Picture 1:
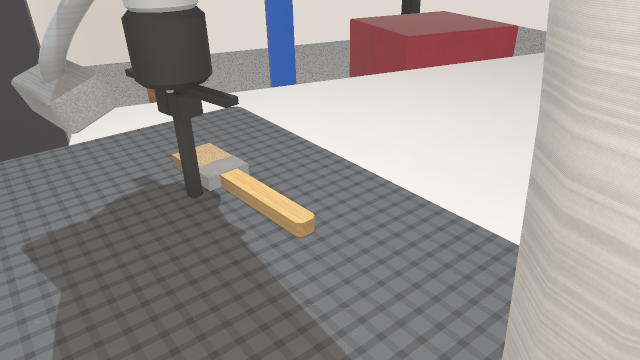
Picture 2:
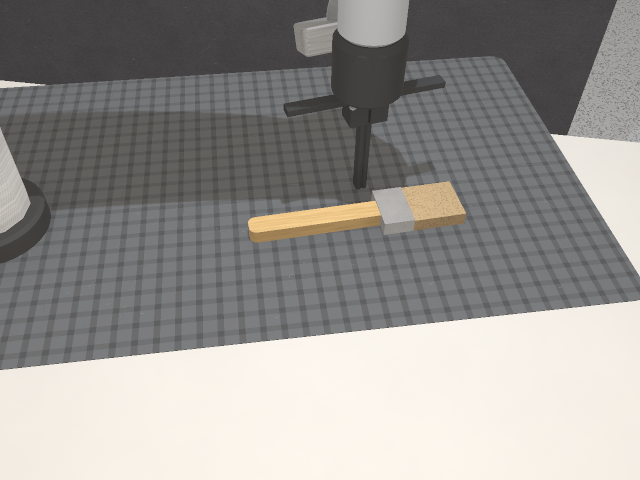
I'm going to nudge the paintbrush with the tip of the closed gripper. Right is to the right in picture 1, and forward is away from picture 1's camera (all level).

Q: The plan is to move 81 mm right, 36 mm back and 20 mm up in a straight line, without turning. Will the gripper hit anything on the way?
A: No
